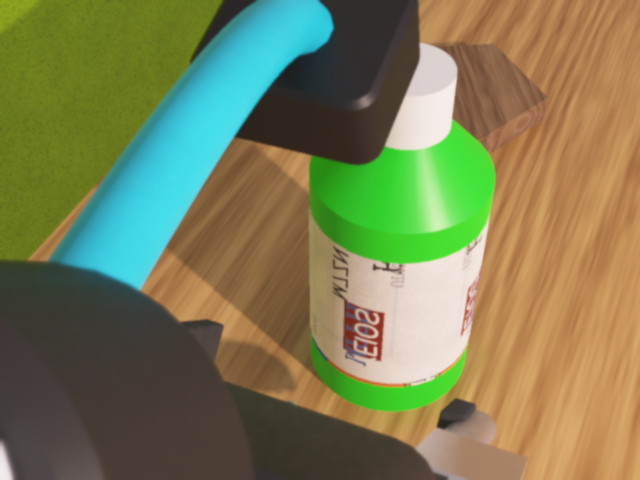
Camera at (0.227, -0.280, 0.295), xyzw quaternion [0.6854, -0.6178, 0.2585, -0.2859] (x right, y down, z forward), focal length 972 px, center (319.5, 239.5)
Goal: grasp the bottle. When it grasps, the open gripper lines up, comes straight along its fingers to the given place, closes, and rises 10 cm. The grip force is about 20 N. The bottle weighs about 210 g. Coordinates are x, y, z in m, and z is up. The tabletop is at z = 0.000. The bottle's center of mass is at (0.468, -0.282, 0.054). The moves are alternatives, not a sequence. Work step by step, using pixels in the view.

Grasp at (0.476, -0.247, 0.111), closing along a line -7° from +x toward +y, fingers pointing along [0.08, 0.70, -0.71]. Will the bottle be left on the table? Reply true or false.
Open fingertips: (267, 170) and (322, 32)
Their height above the table: 0.111 m
Way in: clear.
The fingers overlap it by 0.032 m from their tips.
They meet a corner or a slope.
That's too steep for friction to hold.
Answer: true

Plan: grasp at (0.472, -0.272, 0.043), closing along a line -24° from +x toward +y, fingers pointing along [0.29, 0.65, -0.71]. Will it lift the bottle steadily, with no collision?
Open fingertips: (316, 330) and (413, 200)
Their height above the table: 0.043 m
Way in: clear.
The fingers overlap it by 0.062 m from their tips.
Width at the pads: 0.059 m
Once gripped, the pads press on it head-on.
Weight: about 210 g
Center of mass: (395, 250)
The pads can hold that.
Answer: Yes.

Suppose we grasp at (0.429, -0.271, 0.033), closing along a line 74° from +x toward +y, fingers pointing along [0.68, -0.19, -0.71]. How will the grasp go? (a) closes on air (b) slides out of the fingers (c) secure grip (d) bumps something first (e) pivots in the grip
Open fingertips: (253, 339) and (461, 405)
Their height above the table: 0.033 m
Way in: clear.
Between the pads: nothing. They close 0.009 m to the side of it.
Answer: a

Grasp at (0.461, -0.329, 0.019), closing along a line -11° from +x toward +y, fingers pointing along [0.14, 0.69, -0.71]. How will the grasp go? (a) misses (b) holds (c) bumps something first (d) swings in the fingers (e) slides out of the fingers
Open fingertips: (500, 420) and (533, 268)
Their height above the table: 0.019 m
Way in: clear.
Between the pads: nothing. They close 0.020 m to the side of it.
Answer: a
